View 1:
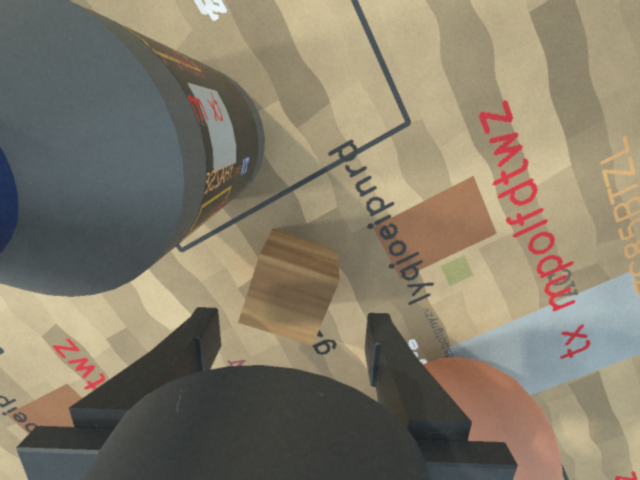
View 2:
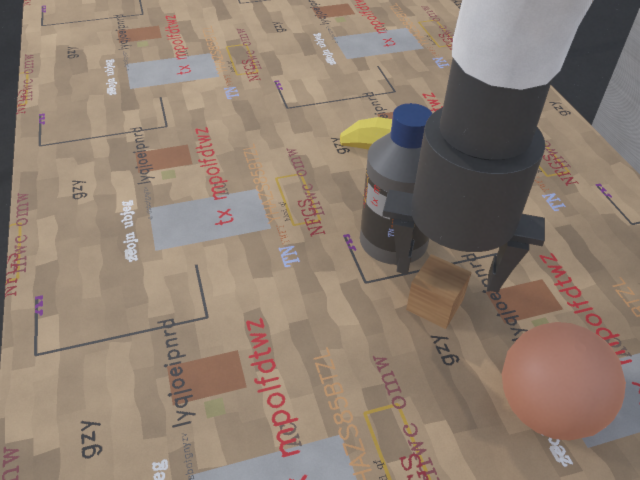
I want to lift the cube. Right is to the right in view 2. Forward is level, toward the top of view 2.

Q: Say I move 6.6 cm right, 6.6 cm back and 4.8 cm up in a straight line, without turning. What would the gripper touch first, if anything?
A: Nothing
